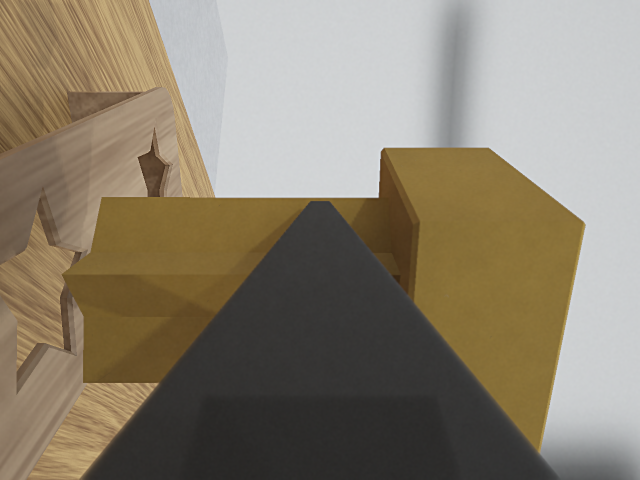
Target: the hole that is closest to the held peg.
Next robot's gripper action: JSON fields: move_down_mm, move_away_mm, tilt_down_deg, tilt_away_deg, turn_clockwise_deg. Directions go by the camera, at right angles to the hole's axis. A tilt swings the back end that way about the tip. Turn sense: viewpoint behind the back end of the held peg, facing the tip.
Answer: {"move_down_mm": 0.1, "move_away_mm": 0.0, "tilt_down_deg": 0, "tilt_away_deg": 0, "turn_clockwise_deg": 0}
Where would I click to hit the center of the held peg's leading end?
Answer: (104, 290)
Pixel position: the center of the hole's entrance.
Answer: (46, 290)
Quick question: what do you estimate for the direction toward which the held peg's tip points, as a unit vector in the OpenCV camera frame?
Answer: [-1.00, 0.00, 0.00]
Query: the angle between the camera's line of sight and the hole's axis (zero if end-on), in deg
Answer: 63°
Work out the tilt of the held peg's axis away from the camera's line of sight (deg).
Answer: 69°
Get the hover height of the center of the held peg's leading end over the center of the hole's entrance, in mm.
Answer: 14 mm
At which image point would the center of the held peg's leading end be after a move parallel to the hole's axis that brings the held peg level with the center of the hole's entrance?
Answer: (46, 290)
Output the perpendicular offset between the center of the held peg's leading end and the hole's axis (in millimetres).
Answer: 0 mm
